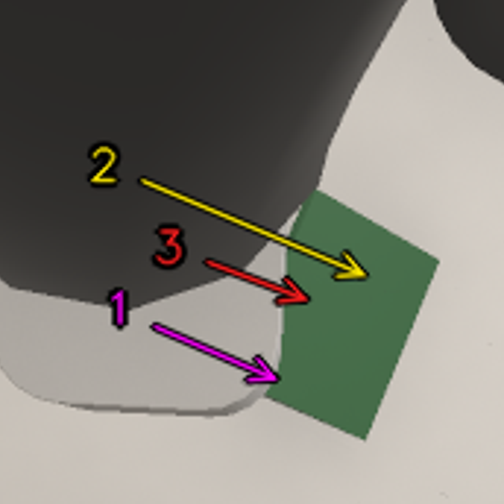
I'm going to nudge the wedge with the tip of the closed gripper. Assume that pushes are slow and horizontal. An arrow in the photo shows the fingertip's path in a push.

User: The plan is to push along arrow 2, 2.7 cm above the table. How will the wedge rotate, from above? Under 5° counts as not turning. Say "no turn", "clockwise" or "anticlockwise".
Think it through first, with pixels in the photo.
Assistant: The push goes from (142, 180) to (362, 274).
In the photo, it goes mostly right.
The center of mass is at (318, 310). Projected to the push's height, it's at (319, 303).
The push's line passes above the center of mass.
Pushing right, above the center of mass, turns it clockwise.
Answer: clockwise
